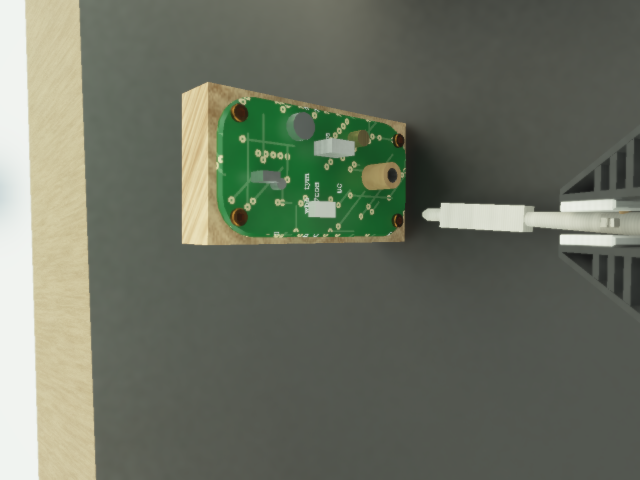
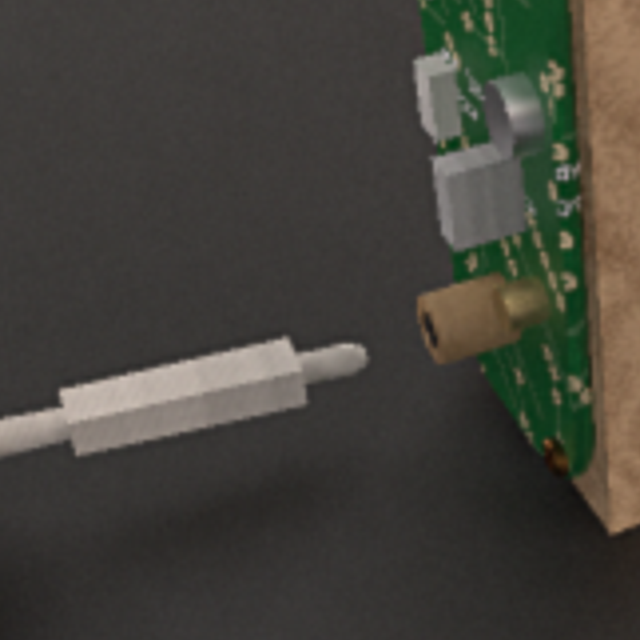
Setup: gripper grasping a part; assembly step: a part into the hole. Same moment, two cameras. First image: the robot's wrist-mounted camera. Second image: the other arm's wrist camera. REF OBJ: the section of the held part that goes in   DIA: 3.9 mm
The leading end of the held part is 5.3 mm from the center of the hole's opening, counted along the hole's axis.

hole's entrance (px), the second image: [430, 330]
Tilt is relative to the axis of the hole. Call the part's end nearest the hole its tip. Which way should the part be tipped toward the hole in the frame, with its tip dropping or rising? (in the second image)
rising
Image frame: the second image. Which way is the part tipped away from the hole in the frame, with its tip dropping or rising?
dropping
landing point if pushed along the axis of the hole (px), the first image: [411, 214]
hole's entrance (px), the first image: [392, 175]
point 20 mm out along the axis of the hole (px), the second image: [264, 382]
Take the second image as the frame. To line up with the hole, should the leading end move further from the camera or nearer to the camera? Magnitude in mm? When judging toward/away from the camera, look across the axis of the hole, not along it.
nearer, 15 mm
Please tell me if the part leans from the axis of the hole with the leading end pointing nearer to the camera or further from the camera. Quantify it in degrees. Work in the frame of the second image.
0°
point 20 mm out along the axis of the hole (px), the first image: [444, 170]
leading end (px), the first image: [424, 214]
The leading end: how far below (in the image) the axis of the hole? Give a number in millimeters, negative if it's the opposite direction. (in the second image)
1
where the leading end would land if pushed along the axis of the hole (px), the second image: [404, 343]
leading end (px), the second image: [365, 355]
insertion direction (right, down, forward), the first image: [-0.64, -0.02, 0.77]
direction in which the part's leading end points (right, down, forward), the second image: [0.92, -0.25, 0.30]
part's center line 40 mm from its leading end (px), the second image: [33, 430]
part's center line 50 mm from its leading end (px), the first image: [581, 221]
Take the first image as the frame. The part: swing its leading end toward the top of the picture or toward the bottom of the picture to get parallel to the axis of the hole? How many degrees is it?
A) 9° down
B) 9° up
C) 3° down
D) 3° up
C
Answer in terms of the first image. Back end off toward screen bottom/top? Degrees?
Toward screen bottom, 3°
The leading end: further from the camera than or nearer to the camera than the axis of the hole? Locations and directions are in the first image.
further
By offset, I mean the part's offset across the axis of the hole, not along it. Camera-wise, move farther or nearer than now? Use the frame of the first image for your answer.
Nearer
